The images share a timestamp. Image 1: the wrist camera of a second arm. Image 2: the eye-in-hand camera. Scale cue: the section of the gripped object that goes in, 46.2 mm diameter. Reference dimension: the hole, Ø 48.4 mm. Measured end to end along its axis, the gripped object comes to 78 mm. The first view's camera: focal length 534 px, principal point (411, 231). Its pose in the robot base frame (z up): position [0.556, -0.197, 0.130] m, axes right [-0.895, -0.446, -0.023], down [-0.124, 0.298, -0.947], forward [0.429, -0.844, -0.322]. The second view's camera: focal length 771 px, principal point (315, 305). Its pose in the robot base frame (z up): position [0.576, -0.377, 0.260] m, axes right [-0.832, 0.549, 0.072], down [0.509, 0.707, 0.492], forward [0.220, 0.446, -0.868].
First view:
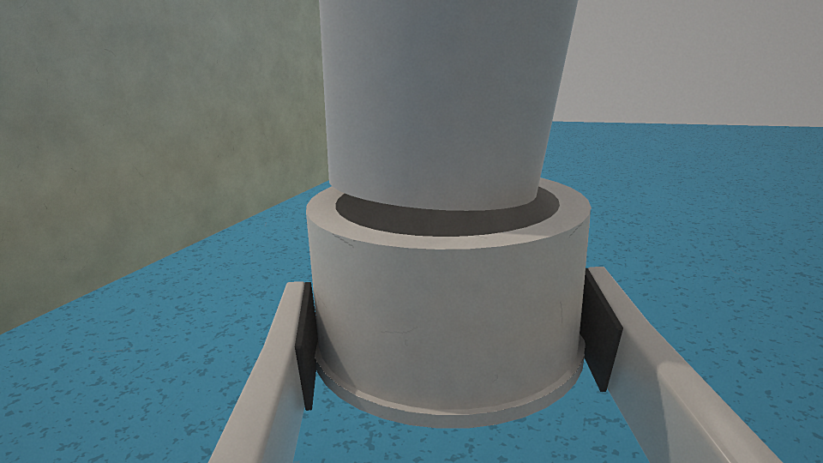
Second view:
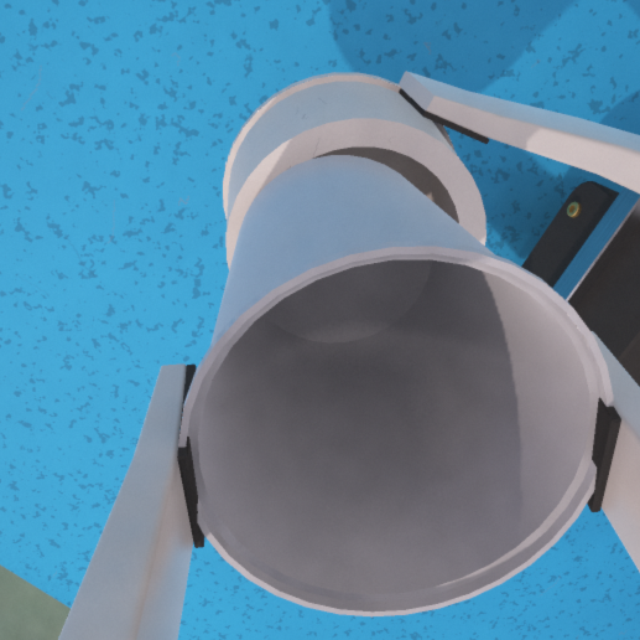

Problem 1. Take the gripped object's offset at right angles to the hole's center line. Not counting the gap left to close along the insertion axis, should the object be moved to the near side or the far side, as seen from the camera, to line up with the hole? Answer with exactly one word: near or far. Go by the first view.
near

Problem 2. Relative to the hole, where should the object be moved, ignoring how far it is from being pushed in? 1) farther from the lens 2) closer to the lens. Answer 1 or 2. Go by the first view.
2

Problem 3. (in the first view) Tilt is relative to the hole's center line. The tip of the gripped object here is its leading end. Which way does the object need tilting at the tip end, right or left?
Right

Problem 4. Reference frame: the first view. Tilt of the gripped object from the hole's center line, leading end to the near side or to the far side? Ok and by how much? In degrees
near side, 3°

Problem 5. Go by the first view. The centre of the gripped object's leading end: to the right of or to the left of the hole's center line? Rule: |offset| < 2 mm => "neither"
left

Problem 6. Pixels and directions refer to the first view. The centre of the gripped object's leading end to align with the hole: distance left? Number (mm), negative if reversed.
-3.0
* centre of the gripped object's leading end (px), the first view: (432, 184)
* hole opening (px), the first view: (445, 199)
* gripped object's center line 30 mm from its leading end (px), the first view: (442, 43)
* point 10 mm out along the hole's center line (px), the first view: (445, 154)
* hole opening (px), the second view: (357, 247)
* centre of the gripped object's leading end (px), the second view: (337, 254)
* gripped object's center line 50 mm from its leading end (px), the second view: (369, 357)
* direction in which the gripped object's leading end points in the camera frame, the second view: [-0.08, -0.41, 0.91]
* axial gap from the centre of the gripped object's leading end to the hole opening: 2.4 mm
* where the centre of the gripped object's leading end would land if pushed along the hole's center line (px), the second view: (336, 250)
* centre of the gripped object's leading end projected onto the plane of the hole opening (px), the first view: (432, 194)
